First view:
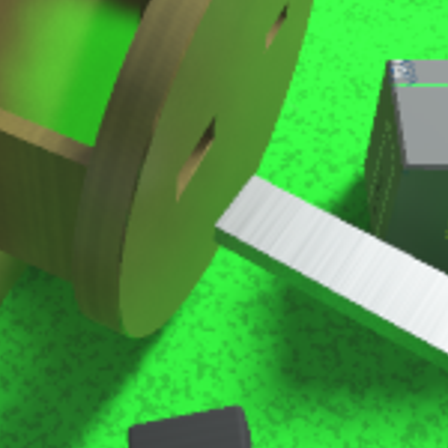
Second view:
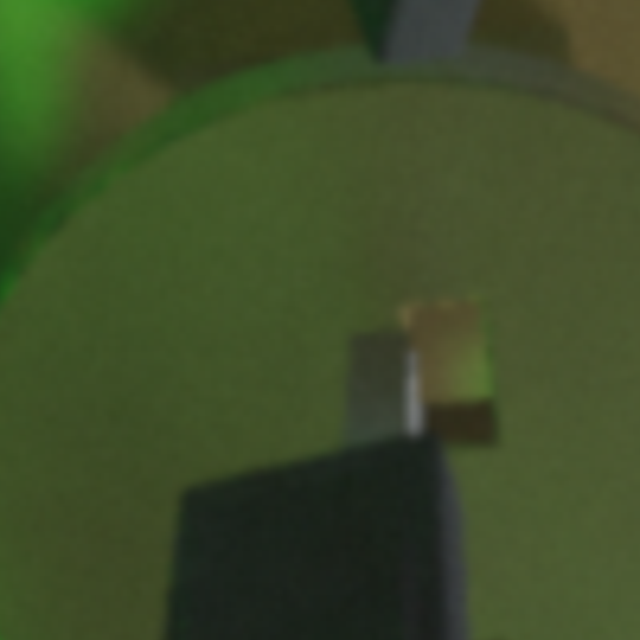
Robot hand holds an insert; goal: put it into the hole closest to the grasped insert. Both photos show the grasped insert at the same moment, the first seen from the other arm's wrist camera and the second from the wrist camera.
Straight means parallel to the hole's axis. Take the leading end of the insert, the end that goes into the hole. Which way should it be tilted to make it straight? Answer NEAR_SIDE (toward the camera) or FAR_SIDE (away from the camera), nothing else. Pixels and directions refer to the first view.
NEAR_SIDE
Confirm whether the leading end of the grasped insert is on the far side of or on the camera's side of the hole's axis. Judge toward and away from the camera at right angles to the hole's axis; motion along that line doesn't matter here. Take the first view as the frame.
far side
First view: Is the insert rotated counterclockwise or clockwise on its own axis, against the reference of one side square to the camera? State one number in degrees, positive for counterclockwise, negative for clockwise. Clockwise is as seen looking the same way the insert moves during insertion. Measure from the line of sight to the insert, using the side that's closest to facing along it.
-32
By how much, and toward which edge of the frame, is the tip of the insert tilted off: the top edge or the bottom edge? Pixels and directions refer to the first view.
6° toward the top edge
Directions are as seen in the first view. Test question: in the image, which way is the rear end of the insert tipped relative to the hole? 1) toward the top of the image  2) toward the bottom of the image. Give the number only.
2
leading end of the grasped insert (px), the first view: (233, 208)
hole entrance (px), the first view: (196, 156)
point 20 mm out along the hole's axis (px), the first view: (333, 212)
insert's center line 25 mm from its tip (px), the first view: (400, 297)
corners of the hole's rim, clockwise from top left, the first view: (215, 115), (213, 139), (177, 198), (178, 175)
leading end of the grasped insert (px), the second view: (387, 400)
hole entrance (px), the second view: (451, 377)
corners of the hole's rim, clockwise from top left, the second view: (404, 309), (481, 301), (496, 442), (422, 450)
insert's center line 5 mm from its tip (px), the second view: (387, 429)
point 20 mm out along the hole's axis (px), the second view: (459, 528)
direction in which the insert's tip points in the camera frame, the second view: [0.02, -0.43, 0.90]
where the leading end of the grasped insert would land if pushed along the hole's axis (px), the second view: (387, 351)
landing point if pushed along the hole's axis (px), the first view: (187, 188)
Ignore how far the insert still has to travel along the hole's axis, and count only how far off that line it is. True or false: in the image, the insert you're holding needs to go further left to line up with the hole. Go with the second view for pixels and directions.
False
